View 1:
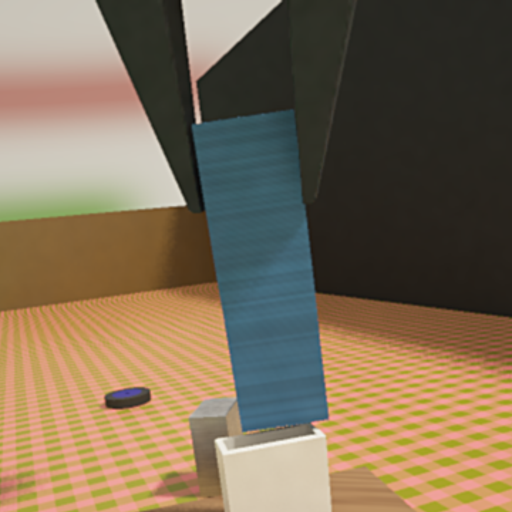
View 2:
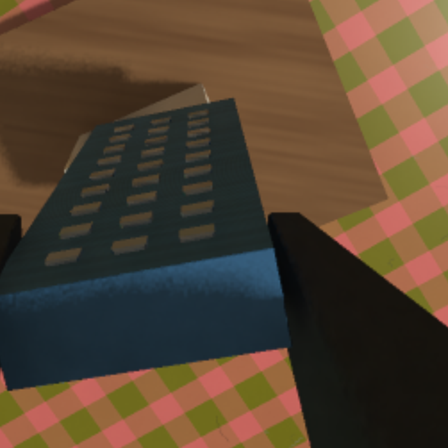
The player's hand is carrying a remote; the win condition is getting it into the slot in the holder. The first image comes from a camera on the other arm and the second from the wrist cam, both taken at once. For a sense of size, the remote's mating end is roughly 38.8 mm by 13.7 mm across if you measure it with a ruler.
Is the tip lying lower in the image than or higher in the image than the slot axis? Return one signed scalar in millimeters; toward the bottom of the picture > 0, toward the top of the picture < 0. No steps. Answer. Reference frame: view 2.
-11.2

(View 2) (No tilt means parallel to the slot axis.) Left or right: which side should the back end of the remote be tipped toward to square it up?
Right

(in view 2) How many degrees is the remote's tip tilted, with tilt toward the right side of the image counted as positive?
2°

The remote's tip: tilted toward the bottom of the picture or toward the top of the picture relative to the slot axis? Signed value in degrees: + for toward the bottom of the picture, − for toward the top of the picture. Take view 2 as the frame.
+1

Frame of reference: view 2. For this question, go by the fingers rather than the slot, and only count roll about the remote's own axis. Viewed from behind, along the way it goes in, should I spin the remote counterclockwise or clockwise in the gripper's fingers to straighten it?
clockwise

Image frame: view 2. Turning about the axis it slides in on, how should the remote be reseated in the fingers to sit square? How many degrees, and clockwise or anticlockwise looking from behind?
12 degrees clockwise

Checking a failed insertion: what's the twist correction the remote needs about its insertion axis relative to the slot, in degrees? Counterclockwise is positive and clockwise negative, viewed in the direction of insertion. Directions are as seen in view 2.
12°

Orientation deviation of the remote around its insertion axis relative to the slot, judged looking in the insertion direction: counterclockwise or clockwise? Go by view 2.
clockwise

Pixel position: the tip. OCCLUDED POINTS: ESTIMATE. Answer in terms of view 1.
(284, 421)

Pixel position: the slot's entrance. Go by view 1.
(269, 437)

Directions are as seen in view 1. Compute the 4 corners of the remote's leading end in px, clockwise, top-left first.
(242, 423), (325, 411), (329, 419), (242, 432)

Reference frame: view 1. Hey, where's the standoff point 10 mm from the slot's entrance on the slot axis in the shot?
(266, 415)

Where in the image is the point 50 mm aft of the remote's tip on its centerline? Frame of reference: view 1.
(269, 310)

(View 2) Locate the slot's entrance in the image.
(149, 171)

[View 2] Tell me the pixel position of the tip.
(169, 135)

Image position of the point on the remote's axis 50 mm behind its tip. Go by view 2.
(161, 180)

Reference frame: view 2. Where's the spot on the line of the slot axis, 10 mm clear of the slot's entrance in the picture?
(148, 180)

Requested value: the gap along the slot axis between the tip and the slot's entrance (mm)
2.9 mm

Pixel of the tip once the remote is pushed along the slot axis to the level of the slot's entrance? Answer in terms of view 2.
(169, 133)

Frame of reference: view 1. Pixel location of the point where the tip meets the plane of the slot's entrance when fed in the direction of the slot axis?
(285, 428)

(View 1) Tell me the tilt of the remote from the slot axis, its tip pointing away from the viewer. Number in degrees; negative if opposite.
-1

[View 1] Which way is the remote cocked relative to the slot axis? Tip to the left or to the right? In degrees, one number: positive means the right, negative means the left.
+2

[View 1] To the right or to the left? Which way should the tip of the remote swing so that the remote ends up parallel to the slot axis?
left
